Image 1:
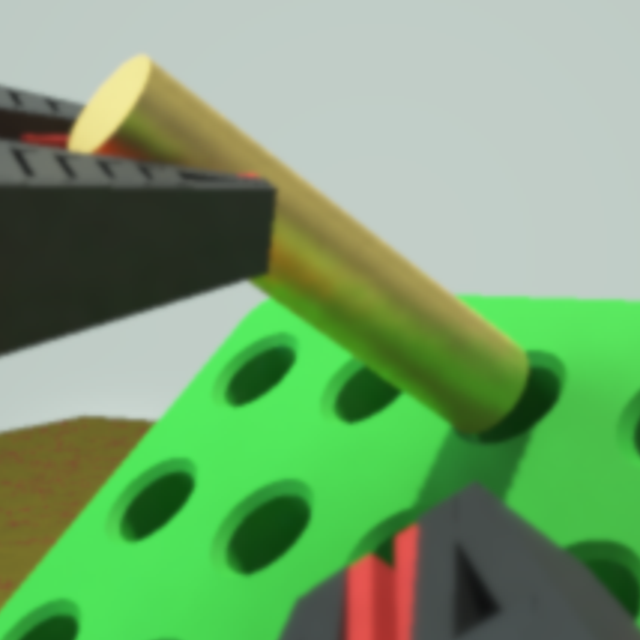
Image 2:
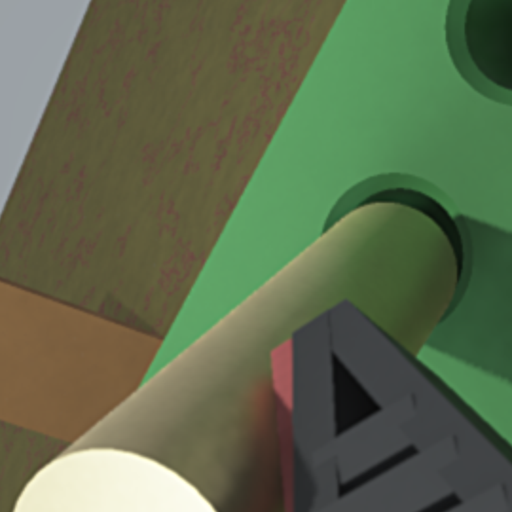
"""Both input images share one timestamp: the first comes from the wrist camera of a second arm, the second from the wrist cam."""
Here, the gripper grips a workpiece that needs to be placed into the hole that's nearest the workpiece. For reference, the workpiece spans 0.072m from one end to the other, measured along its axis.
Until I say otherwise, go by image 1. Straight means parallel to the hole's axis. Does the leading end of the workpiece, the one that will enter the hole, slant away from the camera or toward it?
away
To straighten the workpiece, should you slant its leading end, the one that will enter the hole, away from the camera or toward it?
toward
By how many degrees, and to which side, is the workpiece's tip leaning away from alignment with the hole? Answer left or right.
16 degrees, right
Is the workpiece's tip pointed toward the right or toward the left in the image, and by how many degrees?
Toward the right, 16°
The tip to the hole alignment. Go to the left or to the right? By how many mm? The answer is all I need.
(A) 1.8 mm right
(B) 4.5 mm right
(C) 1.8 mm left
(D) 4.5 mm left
A
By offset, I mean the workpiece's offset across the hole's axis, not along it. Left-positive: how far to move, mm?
-1.8 mm
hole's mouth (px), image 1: [508, 396]
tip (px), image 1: [487, 386]
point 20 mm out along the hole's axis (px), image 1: [445, 302]
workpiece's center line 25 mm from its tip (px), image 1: [372, 301]
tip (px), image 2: [388, 268]
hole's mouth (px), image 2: [393, 254]
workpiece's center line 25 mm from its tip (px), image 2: [331, 334]
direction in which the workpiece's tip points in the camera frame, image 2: [0.38, -0.16, 0.91]
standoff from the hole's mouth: 3.7 mm
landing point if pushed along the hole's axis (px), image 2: [400, 268]
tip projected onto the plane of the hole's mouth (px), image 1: [498, 403]
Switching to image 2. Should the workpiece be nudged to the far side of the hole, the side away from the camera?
Yes
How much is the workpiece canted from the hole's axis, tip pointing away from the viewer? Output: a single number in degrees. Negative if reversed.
8
